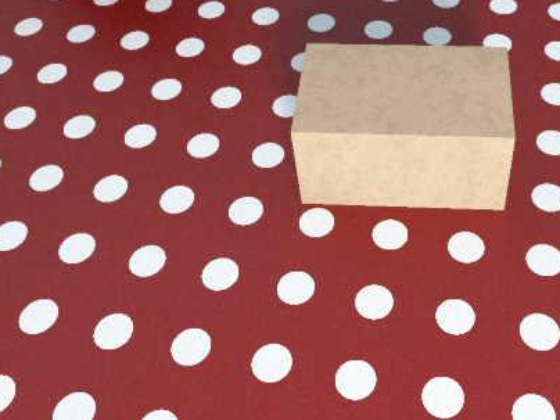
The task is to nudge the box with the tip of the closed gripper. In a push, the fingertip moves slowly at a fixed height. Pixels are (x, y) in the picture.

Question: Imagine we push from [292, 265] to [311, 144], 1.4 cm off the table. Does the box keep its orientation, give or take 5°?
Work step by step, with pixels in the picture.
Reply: In the picture, it goes mostly up.
The center of mass is at [404, 125]. Projected to the push's height, it's at [404, 136].
The push's line passes left of the center of mass.
Pushing up, left of the center of mass, turns it clockwise.
Answer: No
